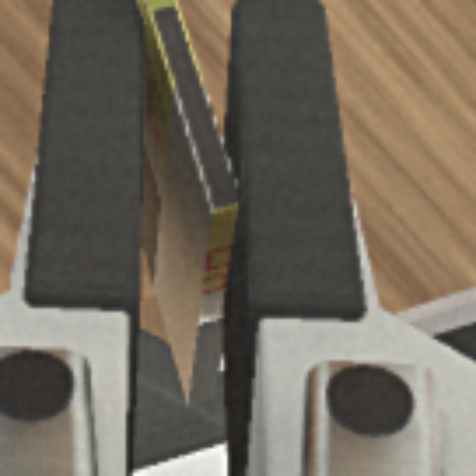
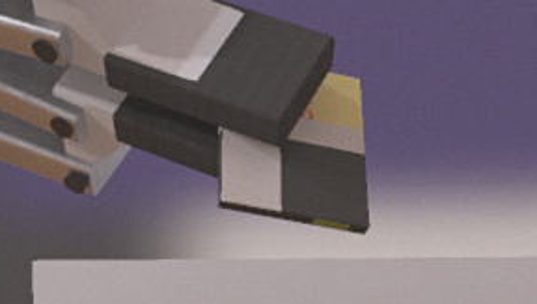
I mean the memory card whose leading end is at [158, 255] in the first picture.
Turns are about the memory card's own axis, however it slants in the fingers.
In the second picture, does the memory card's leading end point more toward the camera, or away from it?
toward

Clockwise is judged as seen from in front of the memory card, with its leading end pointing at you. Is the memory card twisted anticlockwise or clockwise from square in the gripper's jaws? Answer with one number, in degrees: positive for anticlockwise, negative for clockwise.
-17

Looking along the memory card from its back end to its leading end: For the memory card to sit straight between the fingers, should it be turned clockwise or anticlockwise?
clockwise

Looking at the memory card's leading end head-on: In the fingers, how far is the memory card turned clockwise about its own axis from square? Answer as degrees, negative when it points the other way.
17
